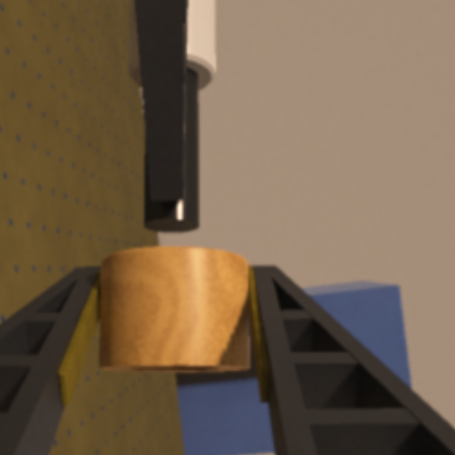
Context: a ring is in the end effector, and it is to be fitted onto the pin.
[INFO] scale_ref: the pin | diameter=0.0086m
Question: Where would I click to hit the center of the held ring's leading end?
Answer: [175, 262]
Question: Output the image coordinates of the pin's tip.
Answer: [171, 226]
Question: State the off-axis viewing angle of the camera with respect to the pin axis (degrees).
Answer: 75°
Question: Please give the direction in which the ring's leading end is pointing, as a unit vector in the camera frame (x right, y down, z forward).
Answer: [-0.01, -0.98, 0.18]
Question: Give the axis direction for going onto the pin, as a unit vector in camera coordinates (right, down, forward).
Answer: [-0.01, -0.98, 0.18]
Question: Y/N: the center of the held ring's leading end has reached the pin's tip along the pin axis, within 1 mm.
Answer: No
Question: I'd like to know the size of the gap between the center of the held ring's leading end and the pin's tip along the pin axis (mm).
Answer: 5.3 mm
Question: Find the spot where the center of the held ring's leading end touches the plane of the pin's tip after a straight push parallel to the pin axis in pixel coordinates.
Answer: [175, 229]
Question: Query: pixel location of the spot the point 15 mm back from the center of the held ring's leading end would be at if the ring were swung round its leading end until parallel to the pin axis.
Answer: [175, 359]
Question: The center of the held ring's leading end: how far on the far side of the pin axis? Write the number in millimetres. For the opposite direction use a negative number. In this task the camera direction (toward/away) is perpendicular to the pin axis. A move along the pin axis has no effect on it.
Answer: 2.0
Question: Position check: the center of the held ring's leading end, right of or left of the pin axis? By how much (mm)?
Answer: Right, 0.6 mm
